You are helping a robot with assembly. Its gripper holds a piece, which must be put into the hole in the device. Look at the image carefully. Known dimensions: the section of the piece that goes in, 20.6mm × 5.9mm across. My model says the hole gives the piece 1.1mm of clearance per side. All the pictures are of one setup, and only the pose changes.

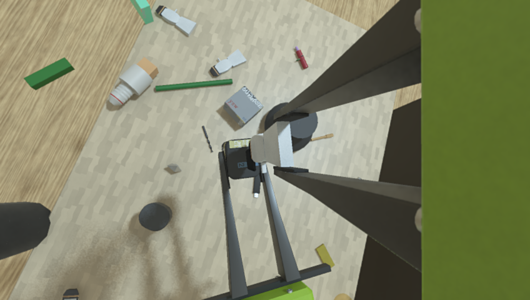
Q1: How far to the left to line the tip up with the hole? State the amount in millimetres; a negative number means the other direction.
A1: -1
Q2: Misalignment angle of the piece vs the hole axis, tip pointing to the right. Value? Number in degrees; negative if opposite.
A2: -5.4
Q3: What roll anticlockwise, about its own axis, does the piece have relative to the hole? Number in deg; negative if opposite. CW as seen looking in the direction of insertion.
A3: -0.5
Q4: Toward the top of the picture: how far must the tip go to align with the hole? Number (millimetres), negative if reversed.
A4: -8
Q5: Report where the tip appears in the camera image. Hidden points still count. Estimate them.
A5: [251, 150]
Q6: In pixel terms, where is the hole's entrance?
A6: [250, 159]
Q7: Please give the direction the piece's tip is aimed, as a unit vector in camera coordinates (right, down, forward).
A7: [-0.34, 0.05, 0.94]
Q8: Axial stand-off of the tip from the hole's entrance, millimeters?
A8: Unclear from nearly end-on: roughly 0 to 14 mm. A look from the side would help.

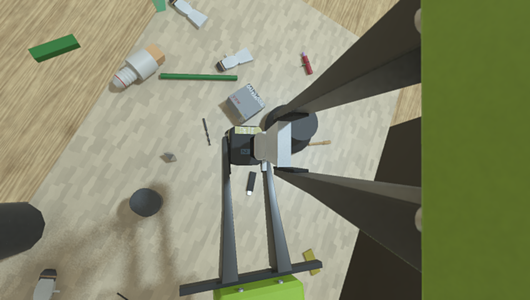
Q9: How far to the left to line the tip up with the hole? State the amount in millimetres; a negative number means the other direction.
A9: -1
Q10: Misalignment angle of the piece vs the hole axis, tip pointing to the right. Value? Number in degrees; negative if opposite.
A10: -0.2
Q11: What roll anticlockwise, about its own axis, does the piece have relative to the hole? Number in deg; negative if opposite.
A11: 0.0
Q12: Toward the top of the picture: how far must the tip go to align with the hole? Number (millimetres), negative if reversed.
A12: 0
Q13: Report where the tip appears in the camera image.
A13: [255, 147]
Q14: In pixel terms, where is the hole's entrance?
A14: [254, 147]
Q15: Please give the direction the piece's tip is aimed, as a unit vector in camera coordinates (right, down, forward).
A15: [-0.28, 0.01, 0.96]
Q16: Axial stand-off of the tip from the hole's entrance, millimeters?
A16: Unclear from nearly end-on: roughly 0 to 14 mm. A look from the side would help.

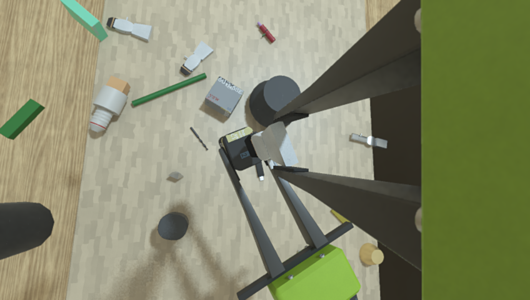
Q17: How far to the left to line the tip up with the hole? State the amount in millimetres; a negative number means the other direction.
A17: 0
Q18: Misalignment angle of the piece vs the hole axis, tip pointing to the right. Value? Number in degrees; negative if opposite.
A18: -0.4
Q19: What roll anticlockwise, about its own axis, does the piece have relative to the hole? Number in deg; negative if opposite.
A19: 0.0
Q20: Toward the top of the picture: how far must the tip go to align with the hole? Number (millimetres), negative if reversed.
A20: 0
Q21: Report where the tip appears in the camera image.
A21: [254, 146]
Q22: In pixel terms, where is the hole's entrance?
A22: [251, 147]
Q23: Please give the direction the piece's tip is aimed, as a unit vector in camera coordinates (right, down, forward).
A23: [-0.29, 0.01, 0.96]
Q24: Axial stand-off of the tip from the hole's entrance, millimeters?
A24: Unclear from nearly end-on: roughly 0 to 18 mm. A look from the side would help.

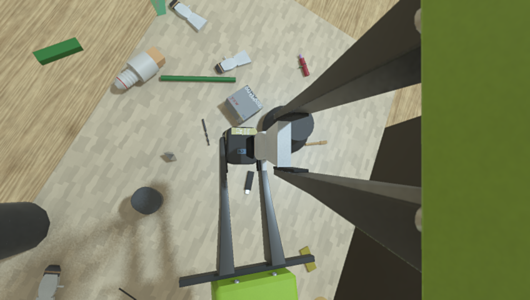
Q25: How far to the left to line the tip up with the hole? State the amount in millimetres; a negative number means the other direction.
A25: 0
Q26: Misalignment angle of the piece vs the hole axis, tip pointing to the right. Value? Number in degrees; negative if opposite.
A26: 0.0
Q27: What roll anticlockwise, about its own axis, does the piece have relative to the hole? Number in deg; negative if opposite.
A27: 0.0
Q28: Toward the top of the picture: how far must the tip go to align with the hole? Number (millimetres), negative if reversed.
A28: 0
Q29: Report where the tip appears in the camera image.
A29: [255, 146]
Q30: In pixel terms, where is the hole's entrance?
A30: [250, 147]
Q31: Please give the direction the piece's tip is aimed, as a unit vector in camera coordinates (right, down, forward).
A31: [-0.28, 0.01, 0.96]
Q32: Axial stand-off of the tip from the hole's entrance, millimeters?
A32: Unclear from nearly end-on: roughly 2 to 28 mm. A look from the side would help.

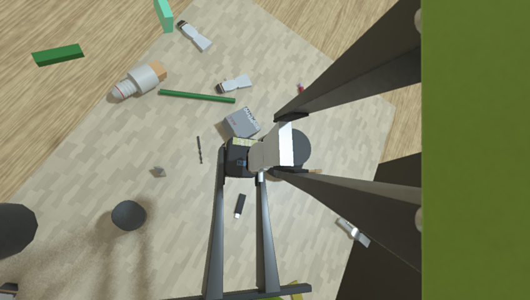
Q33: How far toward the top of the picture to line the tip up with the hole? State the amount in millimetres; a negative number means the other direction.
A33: 3
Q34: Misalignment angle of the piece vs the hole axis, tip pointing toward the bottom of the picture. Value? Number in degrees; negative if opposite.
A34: 5.8
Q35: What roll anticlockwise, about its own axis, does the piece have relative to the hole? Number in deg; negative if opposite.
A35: 3.9
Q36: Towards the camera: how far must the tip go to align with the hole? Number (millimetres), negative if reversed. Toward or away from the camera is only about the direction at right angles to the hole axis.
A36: -5
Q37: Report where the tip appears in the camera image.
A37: [248, 163]
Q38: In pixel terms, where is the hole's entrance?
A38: [250, 159]
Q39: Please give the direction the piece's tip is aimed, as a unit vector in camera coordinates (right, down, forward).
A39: [-0.38, 0.22, 0.90]
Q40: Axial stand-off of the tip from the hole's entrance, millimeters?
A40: Unclear at this size: roughly 0 to 15 mm. A closer look would settle it.

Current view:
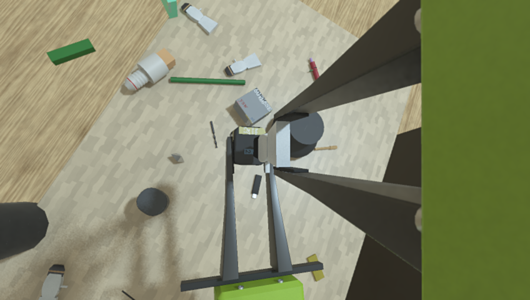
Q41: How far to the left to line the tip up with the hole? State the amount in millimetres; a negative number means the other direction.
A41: 0
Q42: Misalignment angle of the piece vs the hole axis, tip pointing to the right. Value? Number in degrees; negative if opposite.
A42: 2.0
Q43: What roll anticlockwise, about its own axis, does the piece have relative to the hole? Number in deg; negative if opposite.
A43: 1.5
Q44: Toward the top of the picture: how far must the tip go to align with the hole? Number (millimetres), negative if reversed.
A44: 3
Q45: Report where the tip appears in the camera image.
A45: [259, 149]
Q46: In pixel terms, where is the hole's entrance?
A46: [257, 147]
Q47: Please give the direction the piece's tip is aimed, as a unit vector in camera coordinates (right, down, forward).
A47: [-0.22, 0.05, 0.98]
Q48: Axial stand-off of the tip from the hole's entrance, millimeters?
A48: Unclear from nearly end-on: roughly 0 to 18 mm. A look from the side would help.

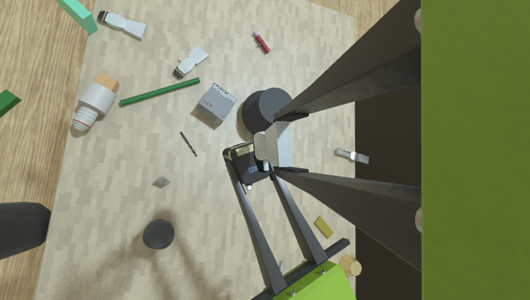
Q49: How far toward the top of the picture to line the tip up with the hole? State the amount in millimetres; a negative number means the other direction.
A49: -14
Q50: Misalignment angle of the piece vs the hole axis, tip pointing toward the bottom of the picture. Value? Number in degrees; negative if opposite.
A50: 0.1
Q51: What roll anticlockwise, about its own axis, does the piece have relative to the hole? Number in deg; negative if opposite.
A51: -14.2
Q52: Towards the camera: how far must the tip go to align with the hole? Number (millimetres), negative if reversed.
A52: -8
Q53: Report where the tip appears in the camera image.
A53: [255, 146]
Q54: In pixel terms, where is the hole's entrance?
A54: [259, 162]
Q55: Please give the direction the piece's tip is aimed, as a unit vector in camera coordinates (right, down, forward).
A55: [-0.28, 0.01, 0.96]
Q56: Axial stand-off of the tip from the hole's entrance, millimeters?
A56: Unclear at this size: roughly 0 to 17 mm. A closer look would settle it.

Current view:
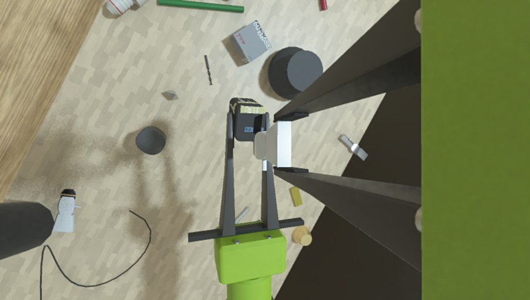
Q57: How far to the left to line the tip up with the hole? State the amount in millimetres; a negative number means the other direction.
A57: -9
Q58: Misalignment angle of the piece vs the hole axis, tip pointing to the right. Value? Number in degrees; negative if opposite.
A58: -1.0
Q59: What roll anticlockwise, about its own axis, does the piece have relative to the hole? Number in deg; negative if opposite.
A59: 0.0
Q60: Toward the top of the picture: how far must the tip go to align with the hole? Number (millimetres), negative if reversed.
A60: 12
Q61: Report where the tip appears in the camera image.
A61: [255, 146]
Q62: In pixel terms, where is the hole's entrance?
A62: [257, 125]
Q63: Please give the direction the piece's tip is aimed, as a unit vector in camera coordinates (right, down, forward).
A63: [-0.28, 0.01, 0.96]
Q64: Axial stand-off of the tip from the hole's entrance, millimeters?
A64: Unclear at this size: roughly 7 to 34 mm. A closer look would settle it.
